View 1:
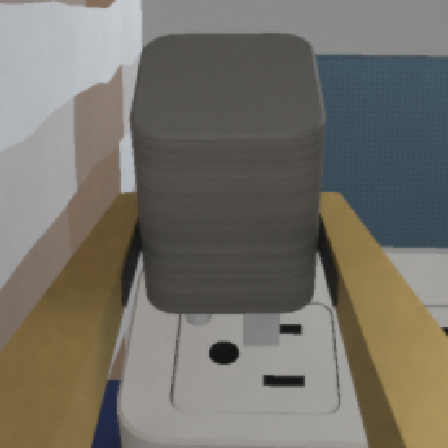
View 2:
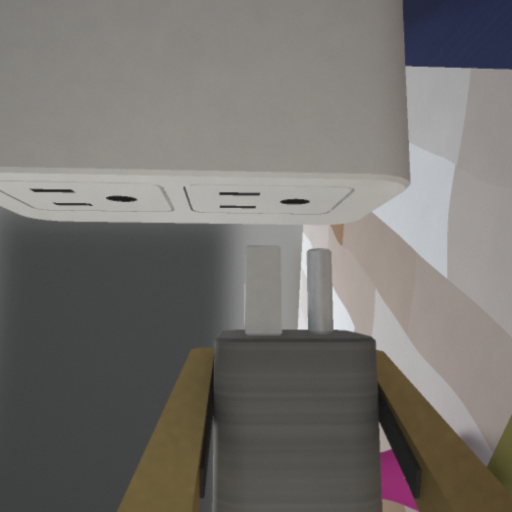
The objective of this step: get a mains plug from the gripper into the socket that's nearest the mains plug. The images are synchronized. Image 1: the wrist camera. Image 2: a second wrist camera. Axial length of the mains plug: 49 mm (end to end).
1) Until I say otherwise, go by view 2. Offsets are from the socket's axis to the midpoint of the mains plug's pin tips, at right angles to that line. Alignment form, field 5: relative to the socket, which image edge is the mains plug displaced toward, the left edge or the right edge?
Right edge
